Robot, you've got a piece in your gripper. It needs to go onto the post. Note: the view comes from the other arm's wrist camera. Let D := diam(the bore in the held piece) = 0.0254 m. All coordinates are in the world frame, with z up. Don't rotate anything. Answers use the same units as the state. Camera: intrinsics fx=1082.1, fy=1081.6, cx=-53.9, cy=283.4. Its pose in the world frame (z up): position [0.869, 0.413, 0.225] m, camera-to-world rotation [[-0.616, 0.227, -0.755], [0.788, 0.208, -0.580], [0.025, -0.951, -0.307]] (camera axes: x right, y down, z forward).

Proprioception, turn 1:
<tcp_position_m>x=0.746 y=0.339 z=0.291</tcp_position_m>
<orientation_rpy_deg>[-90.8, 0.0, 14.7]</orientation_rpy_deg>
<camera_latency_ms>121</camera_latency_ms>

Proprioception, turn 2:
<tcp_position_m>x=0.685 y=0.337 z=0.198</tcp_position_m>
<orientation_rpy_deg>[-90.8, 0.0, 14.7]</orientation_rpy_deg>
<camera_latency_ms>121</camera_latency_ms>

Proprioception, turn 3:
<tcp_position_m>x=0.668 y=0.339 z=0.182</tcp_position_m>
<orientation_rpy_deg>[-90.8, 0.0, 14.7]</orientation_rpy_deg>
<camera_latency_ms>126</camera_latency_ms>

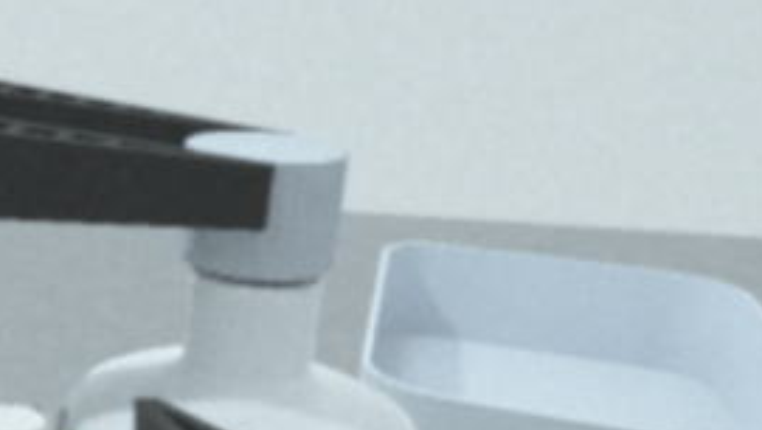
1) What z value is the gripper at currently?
0.182

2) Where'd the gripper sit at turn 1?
x=0.746 y=0.339 z=0.291
